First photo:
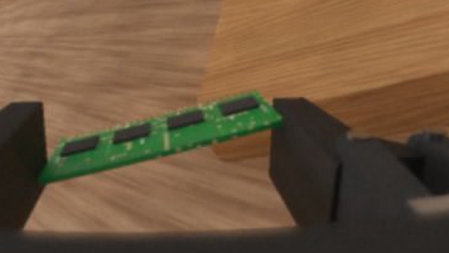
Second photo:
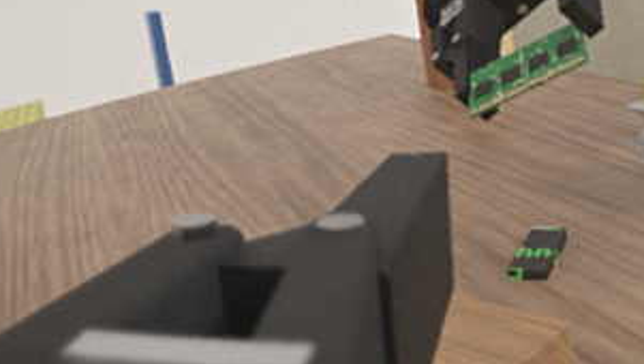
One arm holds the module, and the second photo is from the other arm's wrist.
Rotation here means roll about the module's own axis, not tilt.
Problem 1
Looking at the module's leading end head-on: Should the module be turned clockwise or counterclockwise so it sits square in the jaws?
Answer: Counterclockwise

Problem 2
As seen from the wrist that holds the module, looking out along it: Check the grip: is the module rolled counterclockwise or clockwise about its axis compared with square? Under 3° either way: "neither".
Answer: Counterclockwise

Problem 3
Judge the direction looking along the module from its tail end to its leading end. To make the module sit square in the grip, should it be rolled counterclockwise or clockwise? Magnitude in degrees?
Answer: 14° clockwise

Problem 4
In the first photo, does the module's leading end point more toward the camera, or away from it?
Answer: Away

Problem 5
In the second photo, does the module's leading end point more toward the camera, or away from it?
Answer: Toward

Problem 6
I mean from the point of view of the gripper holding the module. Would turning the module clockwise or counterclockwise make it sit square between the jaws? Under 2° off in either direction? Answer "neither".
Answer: Clockwise
